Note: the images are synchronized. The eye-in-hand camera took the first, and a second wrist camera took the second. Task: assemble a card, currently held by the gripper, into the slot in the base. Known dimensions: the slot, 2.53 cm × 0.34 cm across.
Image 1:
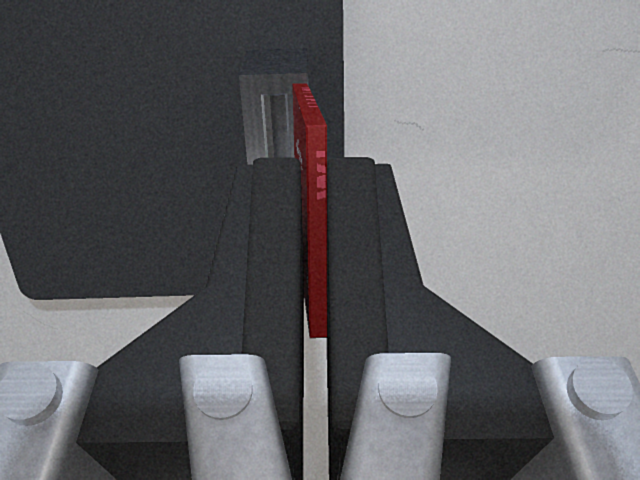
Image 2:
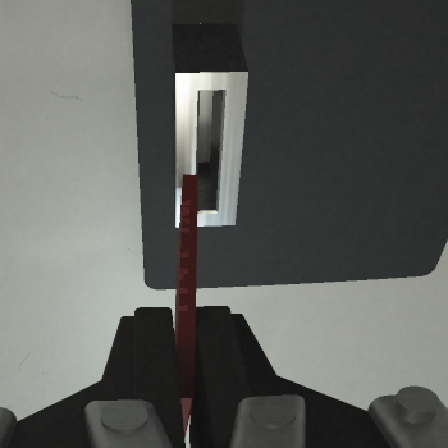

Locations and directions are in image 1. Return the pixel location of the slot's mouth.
(279, 169)

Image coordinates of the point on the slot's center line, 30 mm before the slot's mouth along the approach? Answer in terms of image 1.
(269, 271)

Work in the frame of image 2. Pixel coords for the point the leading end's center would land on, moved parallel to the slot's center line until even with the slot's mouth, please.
(183, 180)

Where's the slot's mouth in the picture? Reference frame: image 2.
(209, 156)

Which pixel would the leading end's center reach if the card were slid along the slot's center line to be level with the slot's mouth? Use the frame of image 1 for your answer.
(302, 140)

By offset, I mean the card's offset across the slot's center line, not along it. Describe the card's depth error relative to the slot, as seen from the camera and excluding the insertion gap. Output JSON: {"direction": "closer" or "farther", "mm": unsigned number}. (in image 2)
{"direction": "farther", "mm": 5}

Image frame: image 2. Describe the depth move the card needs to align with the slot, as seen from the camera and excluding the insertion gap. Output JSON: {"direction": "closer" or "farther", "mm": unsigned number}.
{"direction": "closer", "mm": 5}

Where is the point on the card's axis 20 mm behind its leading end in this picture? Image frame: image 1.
(310, 204)

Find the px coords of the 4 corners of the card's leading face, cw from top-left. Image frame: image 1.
(292, 83), (306, 83), (309, 237), (296, 238)

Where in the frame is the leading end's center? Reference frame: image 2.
(186, 220)

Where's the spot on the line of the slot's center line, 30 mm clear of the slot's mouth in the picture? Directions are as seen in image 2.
(227, 312)

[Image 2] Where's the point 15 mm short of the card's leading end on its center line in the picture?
(184, 308)

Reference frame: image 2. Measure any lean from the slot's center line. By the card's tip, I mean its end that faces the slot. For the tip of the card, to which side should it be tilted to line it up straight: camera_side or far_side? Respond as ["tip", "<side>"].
["tip", "far_side"]

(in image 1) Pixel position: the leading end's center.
(301, 164)

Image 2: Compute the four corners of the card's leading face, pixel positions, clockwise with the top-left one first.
(182, 173), (197, 174), (189, 258), (176, 257)

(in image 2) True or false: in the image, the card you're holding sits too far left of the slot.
True

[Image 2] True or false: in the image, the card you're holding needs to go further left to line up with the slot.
False

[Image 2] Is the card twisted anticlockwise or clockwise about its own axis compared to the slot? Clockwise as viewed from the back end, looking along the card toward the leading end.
Clockwise

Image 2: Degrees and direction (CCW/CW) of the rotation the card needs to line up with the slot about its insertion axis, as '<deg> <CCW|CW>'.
2 CCW

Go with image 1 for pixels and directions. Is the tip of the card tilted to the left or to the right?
The tip is tilted to the left.

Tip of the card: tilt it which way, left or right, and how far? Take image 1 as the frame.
3° to the right
